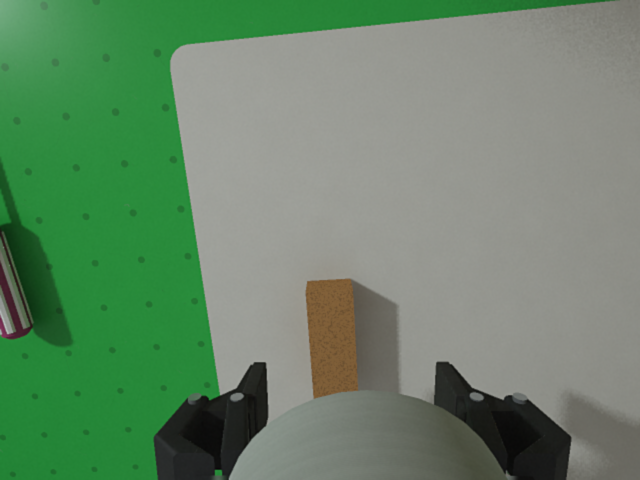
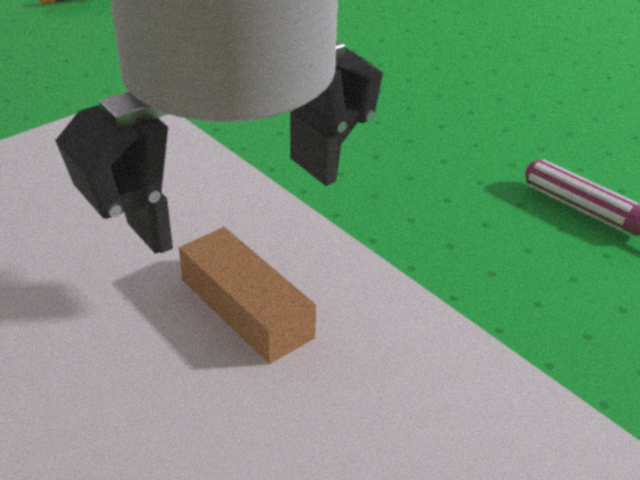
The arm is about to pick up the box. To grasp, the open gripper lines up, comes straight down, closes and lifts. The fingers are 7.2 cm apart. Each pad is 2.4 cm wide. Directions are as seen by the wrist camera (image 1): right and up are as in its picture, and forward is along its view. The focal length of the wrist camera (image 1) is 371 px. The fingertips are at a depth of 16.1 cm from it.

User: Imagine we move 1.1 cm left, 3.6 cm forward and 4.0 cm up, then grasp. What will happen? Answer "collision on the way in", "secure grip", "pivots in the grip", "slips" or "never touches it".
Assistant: never touches it

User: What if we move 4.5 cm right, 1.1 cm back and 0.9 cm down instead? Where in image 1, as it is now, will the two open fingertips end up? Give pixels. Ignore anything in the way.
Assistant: [375, 423] and [555, 423]
